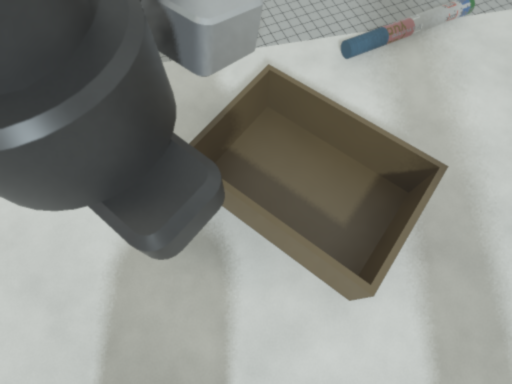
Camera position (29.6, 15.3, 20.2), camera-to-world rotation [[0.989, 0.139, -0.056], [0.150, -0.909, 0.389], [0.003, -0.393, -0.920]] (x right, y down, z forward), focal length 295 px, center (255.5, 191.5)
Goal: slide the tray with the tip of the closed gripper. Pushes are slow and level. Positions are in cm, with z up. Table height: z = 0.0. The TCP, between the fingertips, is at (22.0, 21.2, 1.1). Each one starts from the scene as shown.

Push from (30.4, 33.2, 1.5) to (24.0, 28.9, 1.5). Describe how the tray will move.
It slides, and turns counterclockwise by about 30° (seen from above).

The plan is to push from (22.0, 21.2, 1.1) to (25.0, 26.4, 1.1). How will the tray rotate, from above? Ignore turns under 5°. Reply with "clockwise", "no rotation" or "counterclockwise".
clockwise

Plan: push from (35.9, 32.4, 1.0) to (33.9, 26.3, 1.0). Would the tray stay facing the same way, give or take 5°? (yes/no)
no

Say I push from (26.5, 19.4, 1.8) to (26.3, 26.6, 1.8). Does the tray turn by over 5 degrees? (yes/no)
yes

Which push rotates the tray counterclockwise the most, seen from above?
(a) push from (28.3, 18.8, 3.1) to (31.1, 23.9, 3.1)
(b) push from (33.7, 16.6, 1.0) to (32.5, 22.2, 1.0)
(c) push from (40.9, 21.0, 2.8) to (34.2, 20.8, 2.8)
(b)

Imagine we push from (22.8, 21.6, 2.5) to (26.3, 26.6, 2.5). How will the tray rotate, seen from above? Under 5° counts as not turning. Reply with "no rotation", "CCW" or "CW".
CW

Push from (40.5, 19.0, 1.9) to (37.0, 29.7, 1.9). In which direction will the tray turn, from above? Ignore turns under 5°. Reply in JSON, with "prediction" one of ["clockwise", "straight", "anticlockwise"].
{"prediction": "anticlockwise"}

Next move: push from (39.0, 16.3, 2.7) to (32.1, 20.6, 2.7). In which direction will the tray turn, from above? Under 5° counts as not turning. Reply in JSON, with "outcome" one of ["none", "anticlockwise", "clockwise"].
{"outcome": "clockwise"}

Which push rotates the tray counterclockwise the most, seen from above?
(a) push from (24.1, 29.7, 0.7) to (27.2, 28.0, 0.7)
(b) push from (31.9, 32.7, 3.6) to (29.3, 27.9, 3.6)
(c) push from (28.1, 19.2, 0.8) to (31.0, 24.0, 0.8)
(b)
